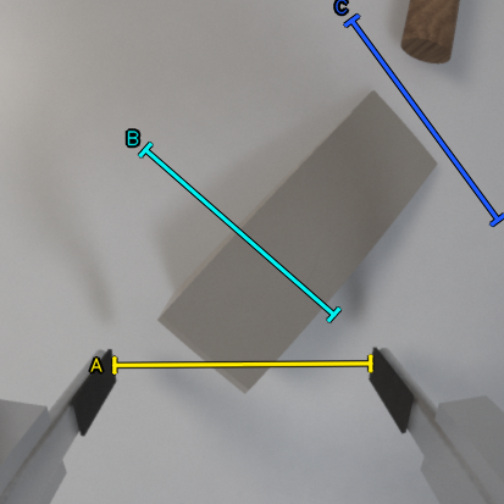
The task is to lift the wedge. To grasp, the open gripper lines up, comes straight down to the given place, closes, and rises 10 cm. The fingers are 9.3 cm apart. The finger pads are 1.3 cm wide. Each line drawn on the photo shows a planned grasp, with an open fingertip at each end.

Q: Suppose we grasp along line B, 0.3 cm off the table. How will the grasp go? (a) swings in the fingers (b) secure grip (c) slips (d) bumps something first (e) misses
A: b
